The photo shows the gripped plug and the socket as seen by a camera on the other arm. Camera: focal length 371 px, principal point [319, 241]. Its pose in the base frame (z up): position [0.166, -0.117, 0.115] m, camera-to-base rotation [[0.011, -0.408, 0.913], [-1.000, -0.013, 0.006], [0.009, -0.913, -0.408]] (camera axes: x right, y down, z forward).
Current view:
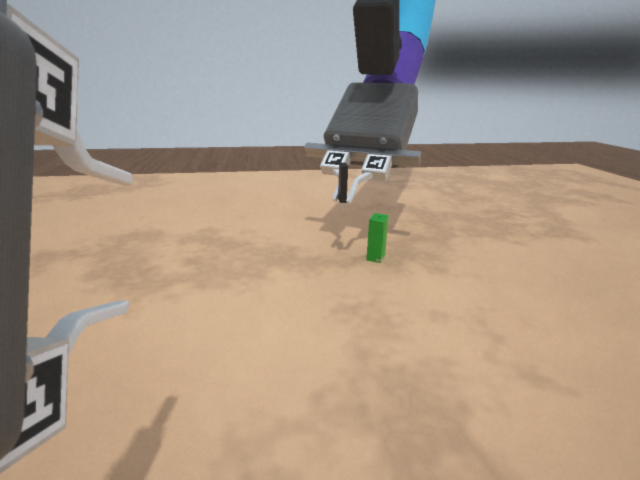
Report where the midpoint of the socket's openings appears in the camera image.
[379, 216]
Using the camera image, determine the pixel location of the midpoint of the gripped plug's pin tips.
[341, 211]
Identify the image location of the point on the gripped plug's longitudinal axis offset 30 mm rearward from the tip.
[343, 167]
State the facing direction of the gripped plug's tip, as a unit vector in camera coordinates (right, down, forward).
[-0.01, 0.91, 0.41]
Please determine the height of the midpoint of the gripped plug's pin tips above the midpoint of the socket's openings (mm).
1 mm
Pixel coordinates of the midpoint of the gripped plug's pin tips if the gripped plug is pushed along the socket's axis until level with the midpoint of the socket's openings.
[341, 213]
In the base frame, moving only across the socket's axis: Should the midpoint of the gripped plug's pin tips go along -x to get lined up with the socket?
yes
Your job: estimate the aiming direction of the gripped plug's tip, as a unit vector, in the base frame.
[0.00, 0.00, -1.00]
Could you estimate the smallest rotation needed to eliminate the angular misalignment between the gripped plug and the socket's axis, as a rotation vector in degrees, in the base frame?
[0, 0, 0]
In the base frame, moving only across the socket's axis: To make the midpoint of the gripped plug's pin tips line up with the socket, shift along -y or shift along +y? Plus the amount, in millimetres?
-y, 24 mm
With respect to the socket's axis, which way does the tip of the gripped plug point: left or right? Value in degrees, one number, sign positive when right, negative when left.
0.0
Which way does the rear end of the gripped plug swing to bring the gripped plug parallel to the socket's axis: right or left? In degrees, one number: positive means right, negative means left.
0.0
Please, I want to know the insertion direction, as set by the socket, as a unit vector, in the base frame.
[0.00, 0.00, -1.00]
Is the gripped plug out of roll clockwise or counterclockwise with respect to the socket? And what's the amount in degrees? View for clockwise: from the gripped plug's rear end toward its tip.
Hard to tell from this view: probably between 2.0° clockwise and 67.0° counterclockwise. I'd look again from closer, or from another side.
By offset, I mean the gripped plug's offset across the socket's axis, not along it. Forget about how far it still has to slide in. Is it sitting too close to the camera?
No
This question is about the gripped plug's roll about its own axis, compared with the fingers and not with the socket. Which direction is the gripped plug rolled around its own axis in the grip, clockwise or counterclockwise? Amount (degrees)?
Unclear from this view: probably between 16.0° counterclockwise and 85.0° counterclockwise. A closer look or another angle would help.
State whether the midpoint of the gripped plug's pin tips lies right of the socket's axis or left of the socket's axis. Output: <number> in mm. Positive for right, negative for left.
-25
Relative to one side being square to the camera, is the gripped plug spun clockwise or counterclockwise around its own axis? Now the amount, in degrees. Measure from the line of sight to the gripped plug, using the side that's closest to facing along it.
Unclear from this view: probably between 17.0° clockwise and 52.0° counterclockwise. I'd look again from closer, or from another side.
